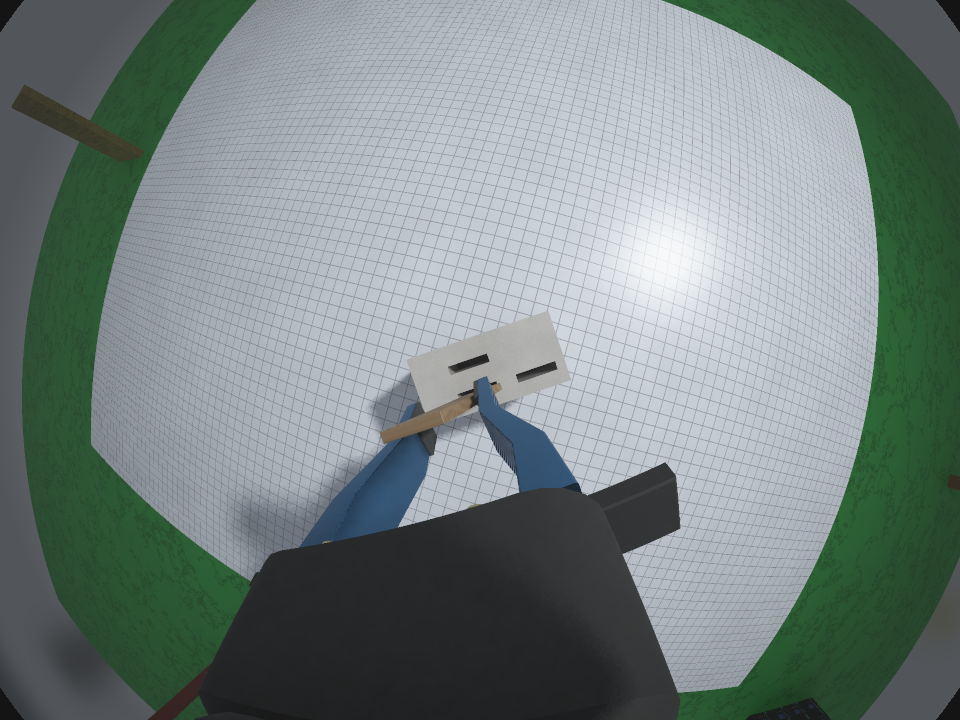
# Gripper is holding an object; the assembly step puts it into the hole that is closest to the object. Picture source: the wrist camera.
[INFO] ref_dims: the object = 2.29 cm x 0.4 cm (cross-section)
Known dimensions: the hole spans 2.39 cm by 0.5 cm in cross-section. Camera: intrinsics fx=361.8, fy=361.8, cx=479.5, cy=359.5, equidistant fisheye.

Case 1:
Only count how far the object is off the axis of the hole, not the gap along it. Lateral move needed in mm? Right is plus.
-2.9 mm

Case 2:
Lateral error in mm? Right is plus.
2.9 mm

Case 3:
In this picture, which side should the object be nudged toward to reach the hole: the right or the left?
It should be nudged toward the left.

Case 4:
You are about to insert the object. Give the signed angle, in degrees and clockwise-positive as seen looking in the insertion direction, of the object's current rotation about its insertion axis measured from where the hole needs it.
-2°

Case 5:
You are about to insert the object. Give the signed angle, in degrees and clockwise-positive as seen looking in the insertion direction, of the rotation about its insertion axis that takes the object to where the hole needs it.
+2°

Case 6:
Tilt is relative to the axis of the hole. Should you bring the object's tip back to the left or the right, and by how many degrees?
The left, 10°

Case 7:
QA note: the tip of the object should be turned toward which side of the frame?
Left
